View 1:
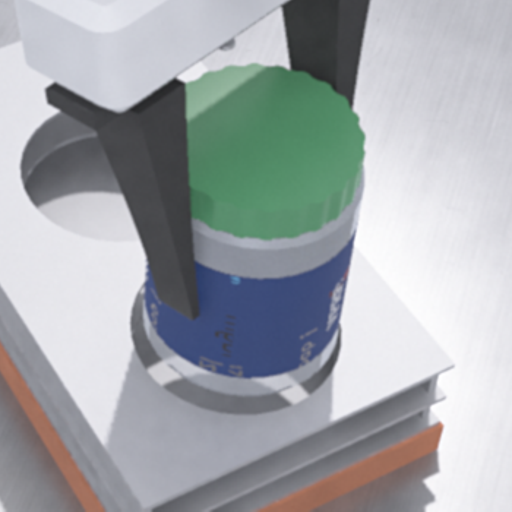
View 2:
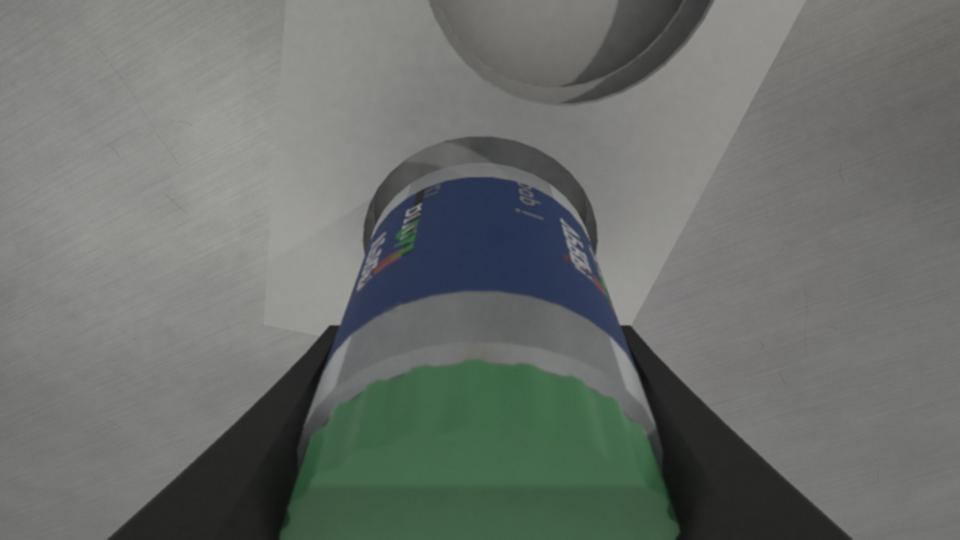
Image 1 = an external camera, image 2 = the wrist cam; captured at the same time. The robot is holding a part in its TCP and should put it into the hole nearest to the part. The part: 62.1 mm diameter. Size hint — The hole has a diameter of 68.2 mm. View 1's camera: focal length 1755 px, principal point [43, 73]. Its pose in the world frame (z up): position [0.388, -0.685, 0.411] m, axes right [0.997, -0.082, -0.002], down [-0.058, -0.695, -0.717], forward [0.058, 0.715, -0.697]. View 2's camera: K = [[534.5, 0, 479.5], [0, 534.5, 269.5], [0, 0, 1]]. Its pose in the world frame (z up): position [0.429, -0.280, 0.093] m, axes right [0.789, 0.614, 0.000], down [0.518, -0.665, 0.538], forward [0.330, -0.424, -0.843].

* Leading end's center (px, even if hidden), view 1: [239, 319]
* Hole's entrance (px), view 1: [235, 326]
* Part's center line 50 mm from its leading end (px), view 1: [252, 215]
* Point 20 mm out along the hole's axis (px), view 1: [240, 287]
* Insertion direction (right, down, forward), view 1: [0.00, 0.72, 0.70]
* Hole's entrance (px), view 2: [480, 250]
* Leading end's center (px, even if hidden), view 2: [479, 263]
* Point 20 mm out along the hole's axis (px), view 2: [480, 289]
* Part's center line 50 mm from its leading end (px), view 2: [479, 391]
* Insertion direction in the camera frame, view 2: [0.00, -0.54, 0.84]
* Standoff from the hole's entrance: 5.1 mm
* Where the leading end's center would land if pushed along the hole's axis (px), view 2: [479, 254]
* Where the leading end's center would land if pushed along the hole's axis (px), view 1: [238, 329]
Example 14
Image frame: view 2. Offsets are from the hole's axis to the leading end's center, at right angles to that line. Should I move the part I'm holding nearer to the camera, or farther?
I should move it nearer.
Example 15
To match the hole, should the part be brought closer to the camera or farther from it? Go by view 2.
Closer
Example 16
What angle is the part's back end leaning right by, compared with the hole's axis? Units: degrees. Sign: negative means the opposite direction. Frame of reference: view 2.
0
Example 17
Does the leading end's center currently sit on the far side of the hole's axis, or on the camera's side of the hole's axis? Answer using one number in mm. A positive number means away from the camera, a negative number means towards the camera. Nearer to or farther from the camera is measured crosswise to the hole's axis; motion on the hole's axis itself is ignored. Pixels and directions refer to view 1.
-0.9
